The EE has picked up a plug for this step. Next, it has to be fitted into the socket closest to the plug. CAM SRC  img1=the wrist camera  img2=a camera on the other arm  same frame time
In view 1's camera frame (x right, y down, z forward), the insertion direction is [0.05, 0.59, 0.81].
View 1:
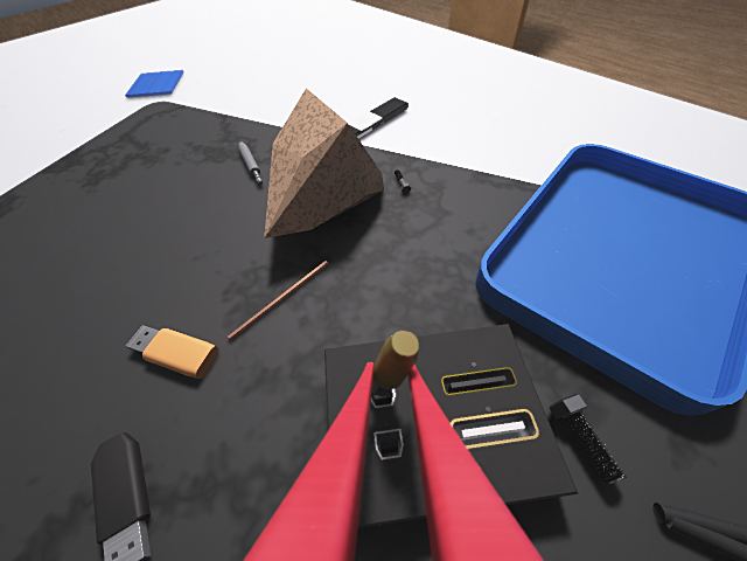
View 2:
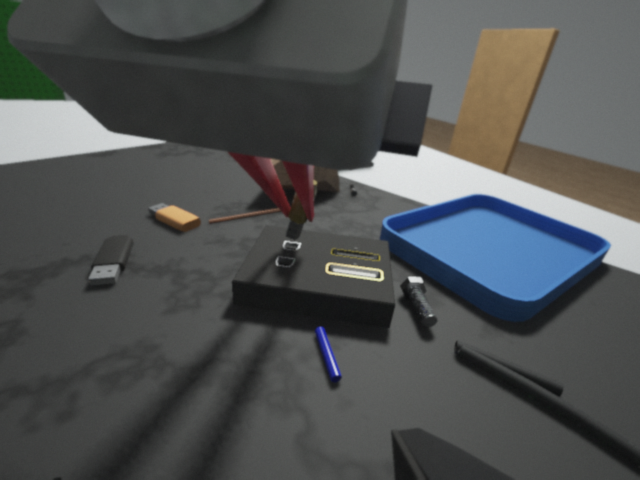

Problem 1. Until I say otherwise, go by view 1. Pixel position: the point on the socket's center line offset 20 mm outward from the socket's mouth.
(380, 376)
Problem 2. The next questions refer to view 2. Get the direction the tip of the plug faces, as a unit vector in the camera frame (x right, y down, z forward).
[-0.31, 0.82, 0.49]
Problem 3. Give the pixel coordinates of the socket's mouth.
(291, 245)
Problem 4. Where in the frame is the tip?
(292, 236)
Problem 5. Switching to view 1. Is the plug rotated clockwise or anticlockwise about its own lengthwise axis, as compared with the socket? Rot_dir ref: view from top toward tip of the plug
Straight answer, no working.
clockwise
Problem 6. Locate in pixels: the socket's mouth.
(382, 394)
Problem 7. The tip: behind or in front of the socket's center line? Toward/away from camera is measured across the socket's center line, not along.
behind
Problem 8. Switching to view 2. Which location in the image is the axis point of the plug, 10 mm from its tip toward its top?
(296, 221)
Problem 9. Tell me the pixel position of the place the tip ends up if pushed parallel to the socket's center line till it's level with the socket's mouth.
(291, 244)
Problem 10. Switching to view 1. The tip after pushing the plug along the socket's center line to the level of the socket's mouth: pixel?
(381, 391)
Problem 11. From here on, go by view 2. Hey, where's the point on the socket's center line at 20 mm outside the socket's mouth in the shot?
(292, 215)
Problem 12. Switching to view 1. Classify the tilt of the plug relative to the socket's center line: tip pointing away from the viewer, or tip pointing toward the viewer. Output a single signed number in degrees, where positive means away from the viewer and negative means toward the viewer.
-0.9
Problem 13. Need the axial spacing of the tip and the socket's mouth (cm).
0.61
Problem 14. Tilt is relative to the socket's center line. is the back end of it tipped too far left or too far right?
right
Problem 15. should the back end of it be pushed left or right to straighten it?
left
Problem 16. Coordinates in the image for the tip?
(381, 386)
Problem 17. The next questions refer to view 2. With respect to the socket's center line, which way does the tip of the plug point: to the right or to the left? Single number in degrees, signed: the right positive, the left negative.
-12.9
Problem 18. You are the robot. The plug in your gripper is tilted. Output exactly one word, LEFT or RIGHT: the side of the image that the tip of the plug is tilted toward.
LEFT
